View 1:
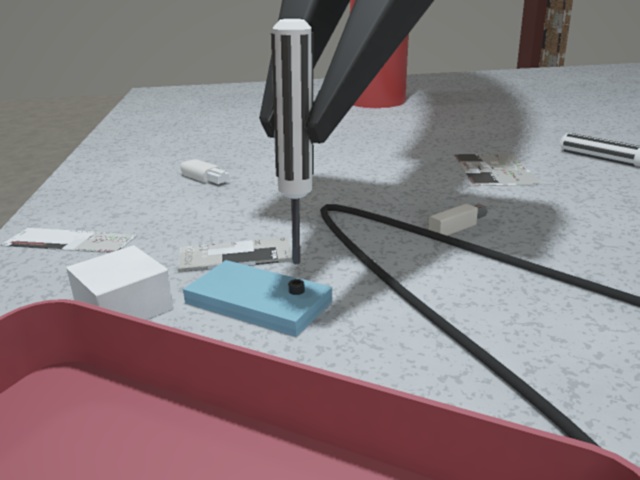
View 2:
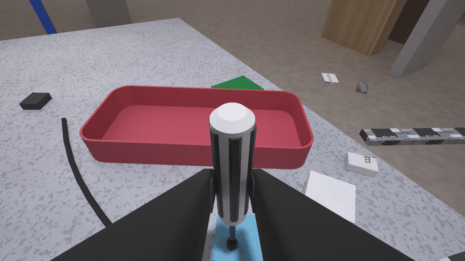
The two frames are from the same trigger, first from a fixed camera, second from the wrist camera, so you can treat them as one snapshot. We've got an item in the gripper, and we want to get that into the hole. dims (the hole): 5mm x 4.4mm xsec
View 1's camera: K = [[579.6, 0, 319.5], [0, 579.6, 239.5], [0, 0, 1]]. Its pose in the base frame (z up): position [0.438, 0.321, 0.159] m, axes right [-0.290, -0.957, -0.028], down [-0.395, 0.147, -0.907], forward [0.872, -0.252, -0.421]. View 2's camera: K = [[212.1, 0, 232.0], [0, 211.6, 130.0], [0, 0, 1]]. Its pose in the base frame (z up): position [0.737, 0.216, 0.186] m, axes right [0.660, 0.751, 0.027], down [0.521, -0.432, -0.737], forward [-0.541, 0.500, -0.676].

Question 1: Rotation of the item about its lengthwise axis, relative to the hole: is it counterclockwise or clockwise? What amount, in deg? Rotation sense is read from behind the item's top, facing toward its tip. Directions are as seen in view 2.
Unclear from this view: somewhere between 11 degrees clockwise and 30 degrees counterclockwise. A closer look or another angle would help.
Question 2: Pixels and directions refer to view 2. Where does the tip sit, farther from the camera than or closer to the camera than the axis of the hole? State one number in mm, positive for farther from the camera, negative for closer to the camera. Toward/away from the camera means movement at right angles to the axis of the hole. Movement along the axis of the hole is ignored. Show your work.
View 2: tip at [232, 238], hole at [232, 242]
View 1: tip at [296, 263], hole at [296, 282]
Let g be the gap along the axis, d the offset away from view 2's camera, and s the offset to the right in view 2
s ≈ 0.0 mm
In view 2 it looks 2.6 mm out along the axis: 0.34 g + 0.94 d = 2.6
In view 1 it looks 9.8 mm out along the axis: 0.87 g - 0.41 d + 0.26 s = 9.8
Solving: g = 10.7 mm, d = -1.1 mm
So: -1.1
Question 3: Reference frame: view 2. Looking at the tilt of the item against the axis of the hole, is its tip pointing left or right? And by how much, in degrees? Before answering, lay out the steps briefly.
Tip at [232, 238]
50 mm back along its center line: [232, 204]
If it were straight, that would be at [234, 203]
The difference has a component of 2.3 px left
At about 1.78 px/mm, that's 2.3 / 1.78 = 1.3 mm
Its top leans asin(1.3 / 50) = 1° that way, so its tip points right
So: right, 1 degree
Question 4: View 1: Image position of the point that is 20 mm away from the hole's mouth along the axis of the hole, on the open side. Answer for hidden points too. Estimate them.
[294, 247]
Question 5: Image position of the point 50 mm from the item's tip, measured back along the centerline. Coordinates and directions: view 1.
[294, 169]
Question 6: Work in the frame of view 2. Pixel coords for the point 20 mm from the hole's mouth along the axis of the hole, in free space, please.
[232, 231]
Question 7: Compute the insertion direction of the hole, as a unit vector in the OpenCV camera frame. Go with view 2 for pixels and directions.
[-0.03, 0.74, 0.68]
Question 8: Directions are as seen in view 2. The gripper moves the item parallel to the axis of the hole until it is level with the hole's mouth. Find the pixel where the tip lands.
[232, 243]
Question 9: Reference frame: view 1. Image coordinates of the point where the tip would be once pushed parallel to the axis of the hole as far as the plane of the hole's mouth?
[297, 281]
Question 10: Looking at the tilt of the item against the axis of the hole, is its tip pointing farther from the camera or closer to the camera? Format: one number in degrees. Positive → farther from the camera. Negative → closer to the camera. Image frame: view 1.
0
